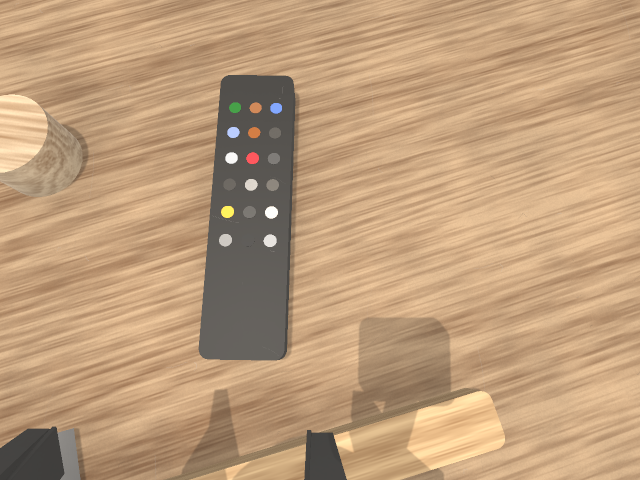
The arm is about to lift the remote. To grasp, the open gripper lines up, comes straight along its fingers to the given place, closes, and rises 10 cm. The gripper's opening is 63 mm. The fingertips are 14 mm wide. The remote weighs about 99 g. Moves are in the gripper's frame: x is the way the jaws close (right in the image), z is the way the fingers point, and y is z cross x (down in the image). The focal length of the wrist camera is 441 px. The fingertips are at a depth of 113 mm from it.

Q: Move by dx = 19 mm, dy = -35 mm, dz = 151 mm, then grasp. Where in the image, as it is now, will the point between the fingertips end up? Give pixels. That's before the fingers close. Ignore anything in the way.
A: (294, 206)

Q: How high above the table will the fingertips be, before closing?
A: 10 mm

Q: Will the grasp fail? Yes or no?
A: Yes

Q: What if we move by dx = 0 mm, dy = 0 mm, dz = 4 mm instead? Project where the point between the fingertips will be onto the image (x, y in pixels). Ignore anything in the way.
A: (188, 440)

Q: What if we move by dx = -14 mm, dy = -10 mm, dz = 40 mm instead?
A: (176, 341)

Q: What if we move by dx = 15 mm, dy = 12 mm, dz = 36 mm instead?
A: (262, 404)

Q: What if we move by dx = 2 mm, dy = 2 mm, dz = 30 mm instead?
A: (219, 388)

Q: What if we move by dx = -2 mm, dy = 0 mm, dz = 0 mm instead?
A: (175, 451)
